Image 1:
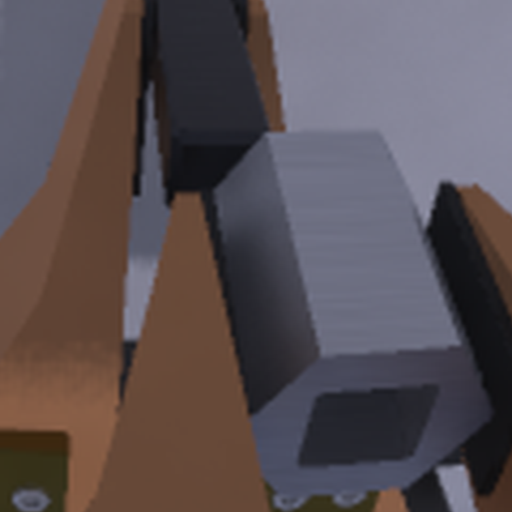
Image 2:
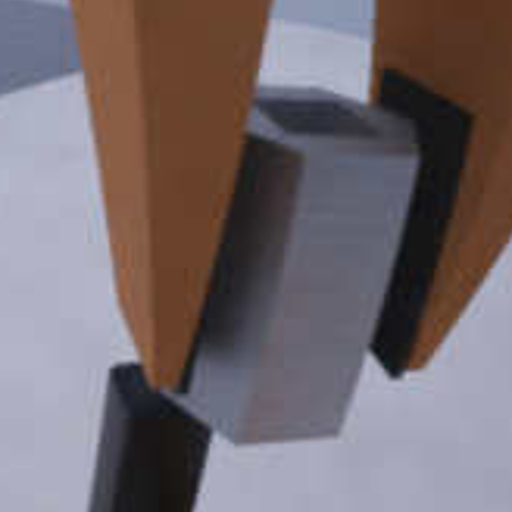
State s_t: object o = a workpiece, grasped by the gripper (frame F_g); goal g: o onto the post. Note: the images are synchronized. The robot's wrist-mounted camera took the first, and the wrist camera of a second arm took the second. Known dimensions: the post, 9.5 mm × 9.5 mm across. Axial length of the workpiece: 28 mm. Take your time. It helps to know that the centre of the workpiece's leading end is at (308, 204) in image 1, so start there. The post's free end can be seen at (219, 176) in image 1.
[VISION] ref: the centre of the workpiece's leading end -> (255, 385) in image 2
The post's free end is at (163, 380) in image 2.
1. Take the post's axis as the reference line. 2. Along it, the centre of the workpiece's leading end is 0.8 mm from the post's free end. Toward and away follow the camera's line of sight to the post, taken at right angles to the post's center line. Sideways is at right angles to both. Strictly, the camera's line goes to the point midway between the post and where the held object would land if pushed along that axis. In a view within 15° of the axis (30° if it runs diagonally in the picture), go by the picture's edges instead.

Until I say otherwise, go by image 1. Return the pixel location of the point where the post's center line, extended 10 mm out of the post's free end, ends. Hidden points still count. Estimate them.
(231, 241)
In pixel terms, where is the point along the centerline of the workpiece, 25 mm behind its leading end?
(360, 400)
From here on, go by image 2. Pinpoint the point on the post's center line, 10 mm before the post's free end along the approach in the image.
(177, 291)
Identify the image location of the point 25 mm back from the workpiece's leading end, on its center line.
(308, 149)
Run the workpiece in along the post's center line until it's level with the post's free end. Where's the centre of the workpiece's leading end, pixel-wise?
(253, 391)
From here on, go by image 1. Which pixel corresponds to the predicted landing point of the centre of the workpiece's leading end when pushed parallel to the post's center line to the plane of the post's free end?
(306, 199)
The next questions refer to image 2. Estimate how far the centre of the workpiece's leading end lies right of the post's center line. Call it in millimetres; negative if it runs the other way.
9
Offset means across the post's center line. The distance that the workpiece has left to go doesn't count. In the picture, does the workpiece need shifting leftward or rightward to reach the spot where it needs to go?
It needs shifting leftward.
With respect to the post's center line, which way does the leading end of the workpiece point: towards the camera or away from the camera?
Away
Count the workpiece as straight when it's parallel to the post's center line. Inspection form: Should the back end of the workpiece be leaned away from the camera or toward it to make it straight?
The back end should be leaned 3° away from the camera.
